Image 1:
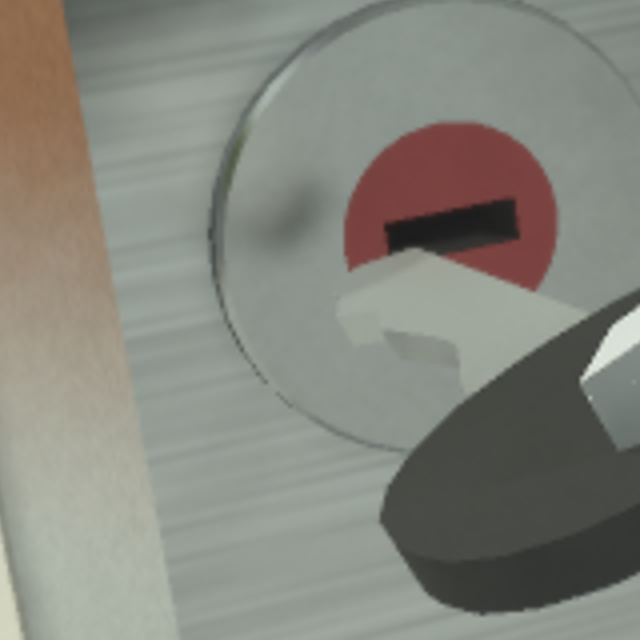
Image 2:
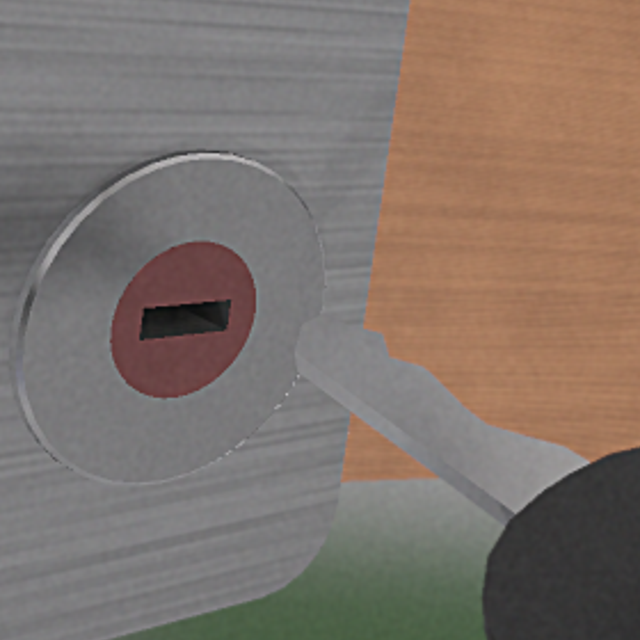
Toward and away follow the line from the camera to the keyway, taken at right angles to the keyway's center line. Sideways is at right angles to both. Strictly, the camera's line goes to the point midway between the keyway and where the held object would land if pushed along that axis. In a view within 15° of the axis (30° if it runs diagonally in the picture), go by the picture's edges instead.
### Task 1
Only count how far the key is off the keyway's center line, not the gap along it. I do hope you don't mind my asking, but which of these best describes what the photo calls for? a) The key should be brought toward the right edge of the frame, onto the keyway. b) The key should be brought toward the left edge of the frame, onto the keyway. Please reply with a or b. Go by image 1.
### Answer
a

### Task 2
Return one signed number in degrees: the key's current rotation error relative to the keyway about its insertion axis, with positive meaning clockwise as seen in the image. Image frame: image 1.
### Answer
-20.9

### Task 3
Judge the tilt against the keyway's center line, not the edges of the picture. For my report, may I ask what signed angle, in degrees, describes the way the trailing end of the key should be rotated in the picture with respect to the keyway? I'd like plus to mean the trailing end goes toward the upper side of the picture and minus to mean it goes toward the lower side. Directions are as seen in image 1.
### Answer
-7.4°

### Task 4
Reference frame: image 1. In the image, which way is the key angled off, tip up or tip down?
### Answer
Tip down

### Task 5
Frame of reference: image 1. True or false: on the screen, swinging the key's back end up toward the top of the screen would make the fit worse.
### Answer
True
